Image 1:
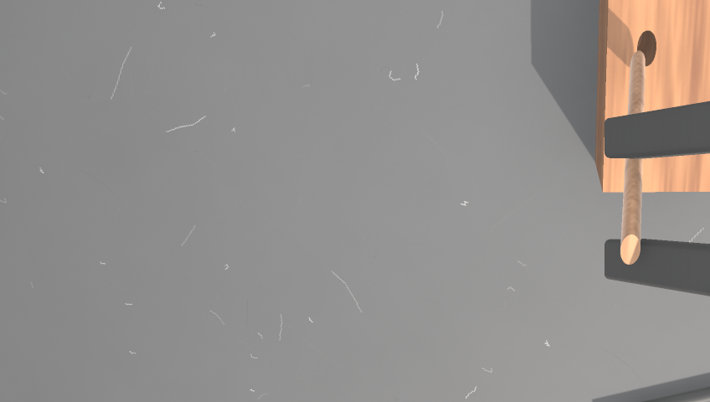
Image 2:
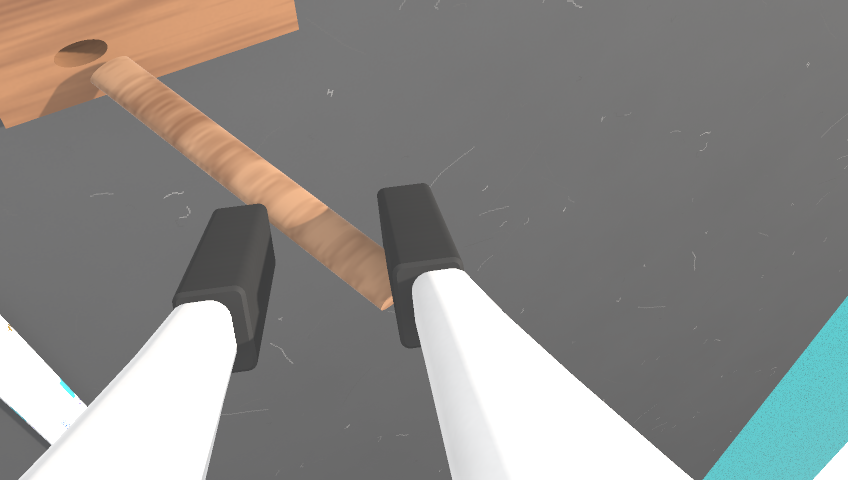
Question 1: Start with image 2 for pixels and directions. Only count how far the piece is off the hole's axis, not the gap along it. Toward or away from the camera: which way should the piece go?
Toward the camera

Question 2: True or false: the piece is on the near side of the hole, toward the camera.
False

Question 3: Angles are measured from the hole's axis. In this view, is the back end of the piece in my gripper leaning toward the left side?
No

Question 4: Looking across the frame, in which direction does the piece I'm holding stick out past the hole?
To the right.

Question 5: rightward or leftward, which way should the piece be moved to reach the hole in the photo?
leftward

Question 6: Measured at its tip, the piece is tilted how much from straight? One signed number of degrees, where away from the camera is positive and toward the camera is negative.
-8°
